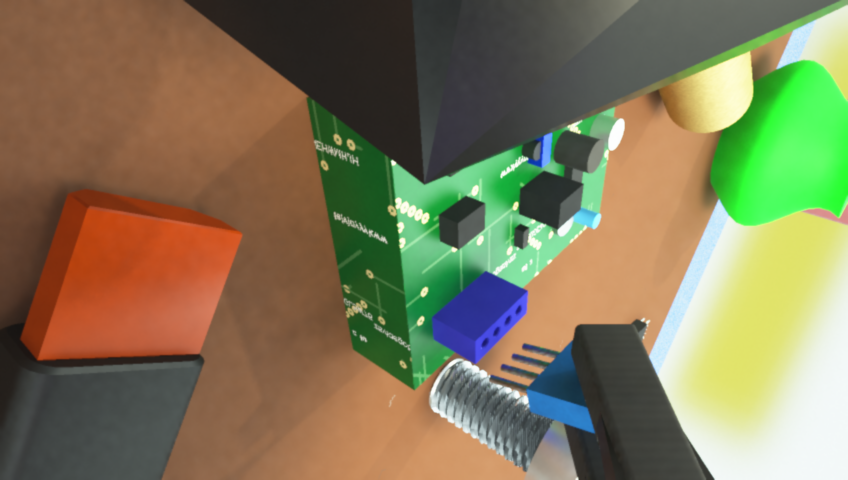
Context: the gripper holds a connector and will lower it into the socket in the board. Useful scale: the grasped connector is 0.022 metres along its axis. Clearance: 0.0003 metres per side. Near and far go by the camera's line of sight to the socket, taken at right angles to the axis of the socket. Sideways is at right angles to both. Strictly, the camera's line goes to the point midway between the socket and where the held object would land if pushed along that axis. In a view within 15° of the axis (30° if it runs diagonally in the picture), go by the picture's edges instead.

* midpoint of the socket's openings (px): (502, 326)
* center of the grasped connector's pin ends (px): (508, 362)
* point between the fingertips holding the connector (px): (595, 369)
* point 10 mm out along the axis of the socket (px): (550, 352)
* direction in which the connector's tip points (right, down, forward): [-0.73, -0.09, 0.68]
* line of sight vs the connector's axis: 57°
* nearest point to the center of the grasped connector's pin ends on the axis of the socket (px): (519, 335)
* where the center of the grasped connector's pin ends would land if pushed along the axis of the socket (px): (491, 352)
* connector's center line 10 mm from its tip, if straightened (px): (557, 390)
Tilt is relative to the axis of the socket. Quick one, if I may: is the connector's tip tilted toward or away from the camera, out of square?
Away
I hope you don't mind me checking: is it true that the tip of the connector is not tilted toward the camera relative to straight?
Yes
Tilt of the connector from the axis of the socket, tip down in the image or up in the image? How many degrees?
down, 12°
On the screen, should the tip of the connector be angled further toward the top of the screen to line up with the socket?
Yes
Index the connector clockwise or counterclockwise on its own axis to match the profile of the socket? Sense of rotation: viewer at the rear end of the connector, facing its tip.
counterclockwise
